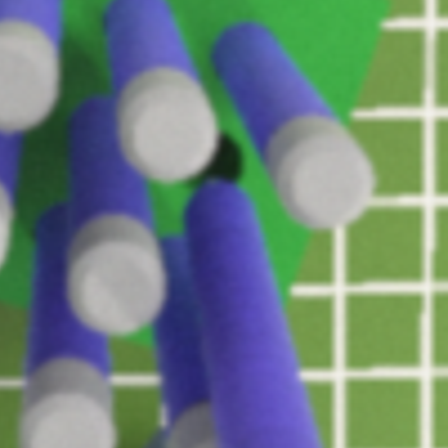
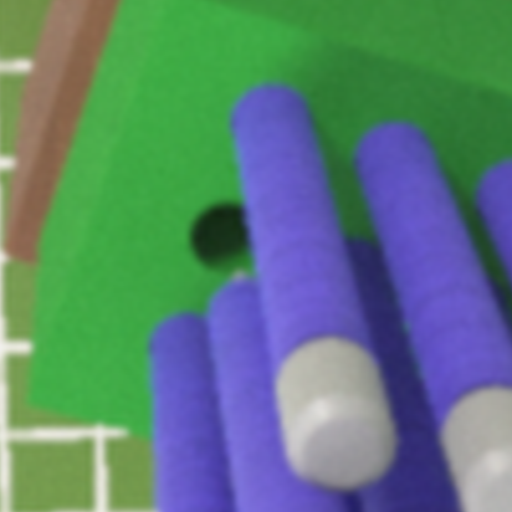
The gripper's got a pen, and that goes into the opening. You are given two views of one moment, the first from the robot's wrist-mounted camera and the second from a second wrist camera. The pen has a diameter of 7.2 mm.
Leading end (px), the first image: (210, 180)

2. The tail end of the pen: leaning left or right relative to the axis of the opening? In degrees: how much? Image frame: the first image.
0 degrees
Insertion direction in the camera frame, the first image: [-0.03, -0.15, 0.99]
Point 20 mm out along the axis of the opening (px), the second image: (241, 329)

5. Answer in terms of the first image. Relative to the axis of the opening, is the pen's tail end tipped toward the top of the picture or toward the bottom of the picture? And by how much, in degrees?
6 degrees down

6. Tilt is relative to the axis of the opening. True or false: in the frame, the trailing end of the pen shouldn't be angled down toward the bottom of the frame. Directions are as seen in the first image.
True
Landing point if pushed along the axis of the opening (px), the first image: (204, 162)
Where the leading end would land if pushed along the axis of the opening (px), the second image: (235, 237)
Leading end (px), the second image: (240, 274)
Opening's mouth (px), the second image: (228, 237)
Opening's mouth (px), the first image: (210, 163)
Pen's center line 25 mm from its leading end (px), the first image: (229, 266)
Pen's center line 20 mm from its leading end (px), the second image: (257, 353)
